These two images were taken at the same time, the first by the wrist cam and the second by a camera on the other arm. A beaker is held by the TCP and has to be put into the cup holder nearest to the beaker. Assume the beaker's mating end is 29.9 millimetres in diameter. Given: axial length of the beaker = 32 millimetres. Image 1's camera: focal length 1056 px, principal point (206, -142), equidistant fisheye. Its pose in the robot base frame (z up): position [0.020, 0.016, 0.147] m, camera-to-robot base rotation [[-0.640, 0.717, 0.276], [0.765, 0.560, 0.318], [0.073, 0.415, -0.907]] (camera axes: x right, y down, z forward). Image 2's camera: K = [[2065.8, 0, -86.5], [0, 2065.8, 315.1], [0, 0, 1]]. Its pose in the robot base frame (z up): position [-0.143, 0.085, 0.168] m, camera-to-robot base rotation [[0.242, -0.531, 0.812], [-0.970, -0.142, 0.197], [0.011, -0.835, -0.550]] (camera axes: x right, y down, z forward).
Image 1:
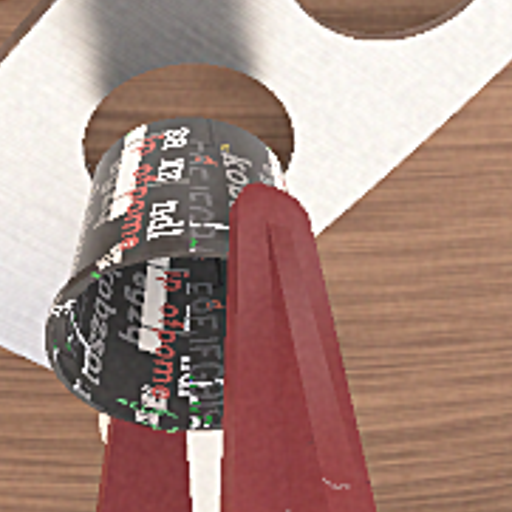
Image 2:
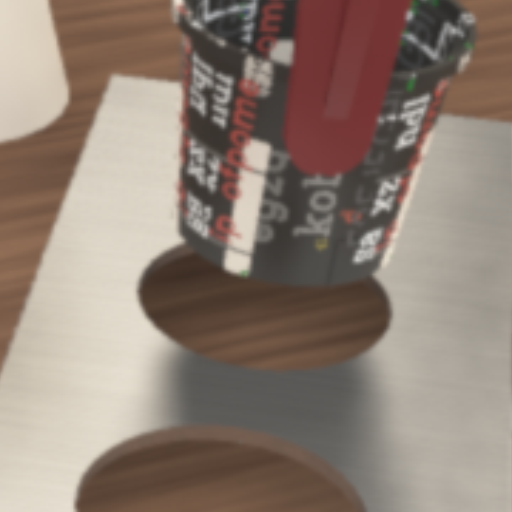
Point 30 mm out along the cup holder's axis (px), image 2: (287, 106)
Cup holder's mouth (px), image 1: (189, 149)
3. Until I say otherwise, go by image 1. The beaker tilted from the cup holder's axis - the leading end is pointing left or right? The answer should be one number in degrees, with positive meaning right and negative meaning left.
3
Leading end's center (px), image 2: (282, 227)
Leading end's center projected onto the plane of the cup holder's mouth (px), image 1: (184, 143)
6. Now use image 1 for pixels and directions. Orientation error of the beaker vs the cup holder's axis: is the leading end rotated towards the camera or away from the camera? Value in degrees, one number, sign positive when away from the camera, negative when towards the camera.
1
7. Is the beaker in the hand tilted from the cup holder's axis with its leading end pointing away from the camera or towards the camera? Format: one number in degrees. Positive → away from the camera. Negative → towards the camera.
1
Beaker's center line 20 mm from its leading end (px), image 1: (189, 285)
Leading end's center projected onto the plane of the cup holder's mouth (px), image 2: (273, 301)
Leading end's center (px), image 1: (189, 192)
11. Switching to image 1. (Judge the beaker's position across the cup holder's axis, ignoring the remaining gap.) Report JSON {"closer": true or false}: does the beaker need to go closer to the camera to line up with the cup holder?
{"closer": false}
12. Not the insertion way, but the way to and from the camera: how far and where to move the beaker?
1.3 mm farther from the camera
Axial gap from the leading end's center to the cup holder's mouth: 12.0 mm
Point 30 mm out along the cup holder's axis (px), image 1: (201, 282)
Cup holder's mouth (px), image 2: (263, 298)
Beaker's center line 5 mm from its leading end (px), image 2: (288, 195)
